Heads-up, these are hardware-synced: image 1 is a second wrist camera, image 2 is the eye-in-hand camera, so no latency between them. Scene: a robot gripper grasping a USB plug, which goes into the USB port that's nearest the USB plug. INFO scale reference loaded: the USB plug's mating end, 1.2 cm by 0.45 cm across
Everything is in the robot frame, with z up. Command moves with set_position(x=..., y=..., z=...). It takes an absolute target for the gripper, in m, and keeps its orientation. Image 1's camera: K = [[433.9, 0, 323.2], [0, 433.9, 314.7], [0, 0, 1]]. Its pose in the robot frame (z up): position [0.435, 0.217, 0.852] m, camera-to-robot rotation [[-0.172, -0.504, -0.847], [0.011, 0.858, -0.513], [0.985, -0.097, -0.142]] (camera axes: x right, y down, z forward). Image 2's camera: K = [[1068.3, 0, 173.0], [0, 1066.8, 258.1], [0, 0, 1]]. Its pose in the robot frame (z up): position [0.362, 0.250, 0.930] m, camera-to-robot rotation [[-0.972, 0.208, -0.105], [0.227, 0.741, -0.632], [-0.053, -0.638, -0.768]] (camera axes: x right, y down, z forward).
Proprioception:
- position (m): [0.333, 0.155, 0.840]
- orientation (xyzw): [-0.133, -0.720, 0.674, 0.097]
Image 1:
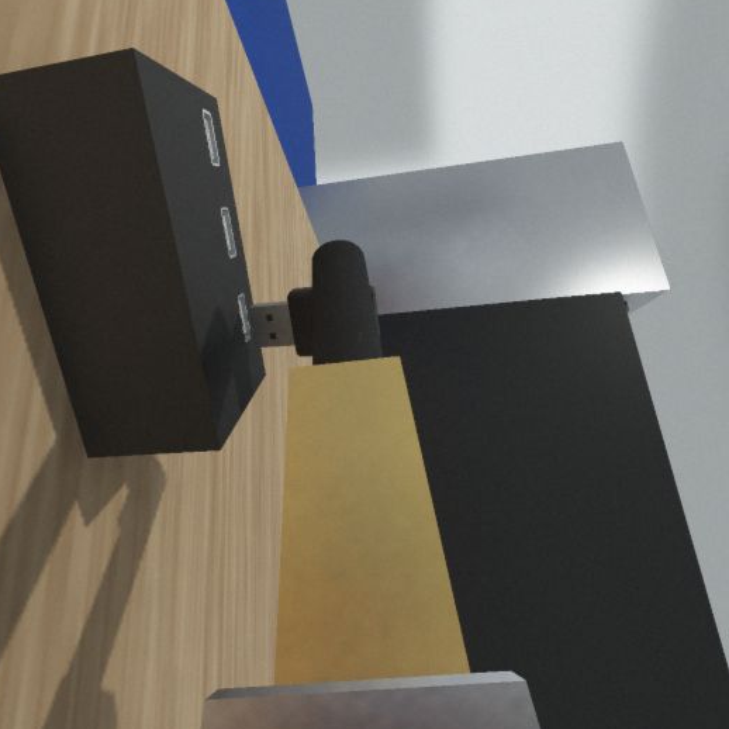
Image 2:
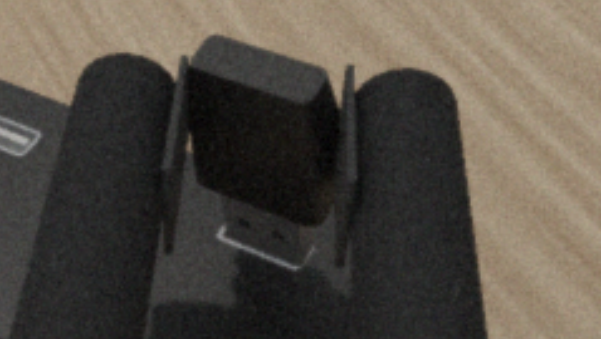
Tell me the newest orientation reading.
[-0.133, -0.720, 0.674, 0.097]

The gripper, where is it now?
[0.333, 0.155, 0.840]
